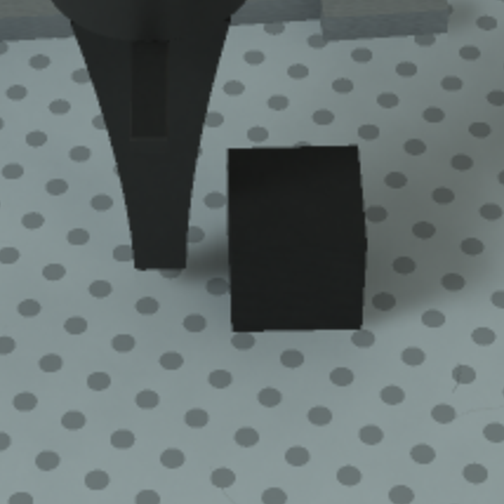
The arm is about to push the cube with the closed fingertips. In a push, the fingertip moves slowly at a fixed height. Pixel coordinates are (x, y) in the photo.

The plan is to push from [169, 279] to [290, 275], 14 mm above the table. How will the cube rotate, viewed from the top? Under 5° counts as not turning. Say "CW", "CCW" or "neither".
CCW

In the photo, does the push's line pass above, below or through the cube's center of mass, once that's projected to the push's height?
Below it

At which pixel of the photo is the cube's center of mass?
[294, 238]

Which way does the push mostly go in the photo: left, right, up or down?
right
